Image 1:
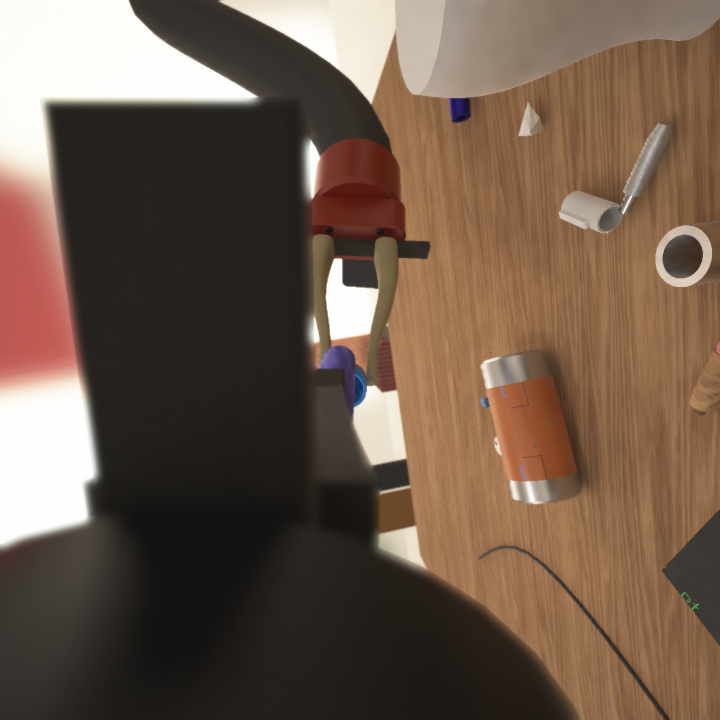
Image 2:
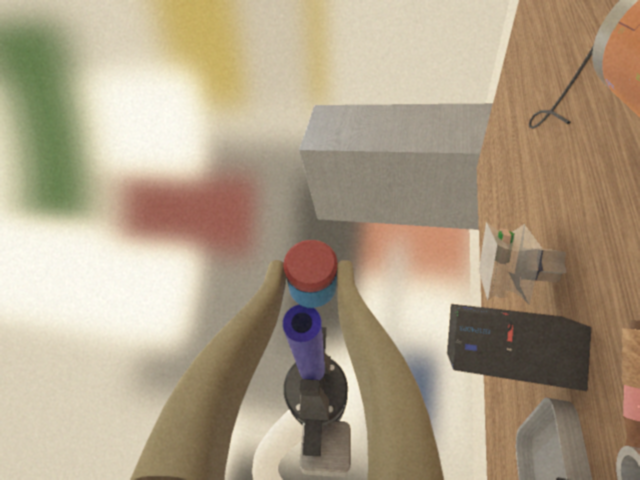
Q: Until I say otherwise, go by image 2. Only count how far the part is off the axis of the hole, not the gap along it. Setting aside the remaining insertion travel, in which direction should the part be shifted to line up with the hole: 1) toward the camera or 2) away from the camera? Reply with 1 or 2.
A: 2
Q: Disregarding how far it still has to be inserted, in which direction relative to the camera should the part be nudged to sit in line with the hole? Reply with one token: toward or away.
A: away
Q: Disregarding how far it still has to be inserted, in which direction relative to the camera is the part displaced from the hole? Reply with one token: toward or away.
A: toward
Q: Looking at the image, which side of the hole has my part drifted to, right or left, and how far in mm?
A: Left, 7.2 mm
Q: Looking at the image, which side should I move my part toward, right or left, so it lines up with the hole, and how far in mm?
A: Right, 7.2 mm
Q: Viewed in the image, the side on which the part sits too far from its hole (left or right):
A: Left
